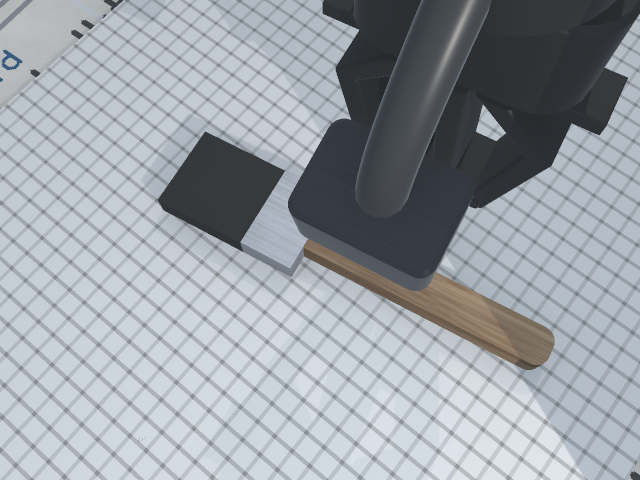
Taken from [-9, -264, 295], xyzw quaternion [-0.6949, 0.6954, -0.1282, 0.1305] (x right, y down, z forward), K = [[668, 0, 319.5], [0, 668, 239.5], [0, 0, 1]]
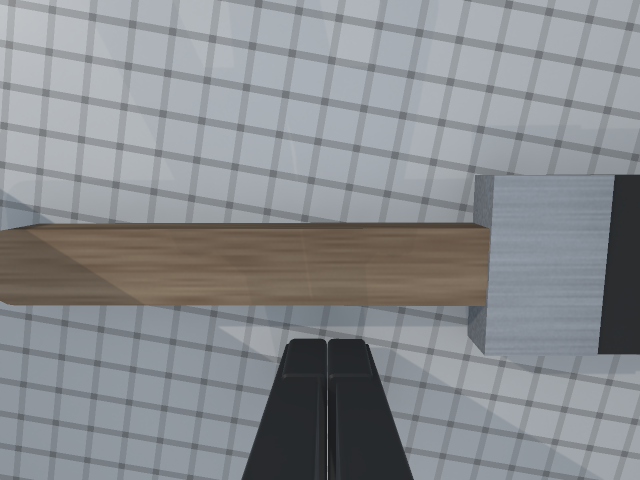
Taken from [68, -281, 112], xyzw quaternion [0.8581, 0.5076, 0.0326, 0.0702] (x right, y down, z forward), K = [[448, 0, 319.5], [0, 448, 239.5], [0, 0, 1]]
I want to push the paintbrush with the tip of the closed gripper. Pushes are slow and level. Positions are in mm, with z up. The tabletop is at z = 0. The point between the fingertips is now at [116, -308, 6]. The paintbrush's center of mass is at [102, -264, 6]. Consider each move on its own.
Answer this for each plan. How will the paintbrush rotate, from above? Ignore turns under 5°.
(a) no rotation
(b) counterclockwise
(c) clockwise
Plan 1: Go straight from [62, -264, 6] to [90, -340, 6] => b
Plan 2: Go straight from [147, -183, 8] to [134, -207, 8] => a
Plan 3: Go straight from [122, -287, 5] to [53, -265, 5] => c
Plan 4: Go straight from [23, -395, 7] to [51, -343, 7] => a
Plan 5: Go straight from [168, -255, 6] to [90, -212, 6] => b
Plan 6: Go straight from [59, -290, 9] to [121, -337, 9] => b
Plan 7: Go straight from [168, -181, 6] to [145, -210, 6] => a
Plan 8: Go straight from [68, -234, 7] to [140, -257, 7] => c
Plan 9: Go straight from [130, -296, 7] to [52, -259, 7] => c
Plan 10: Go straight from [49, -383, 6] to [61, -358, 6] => a
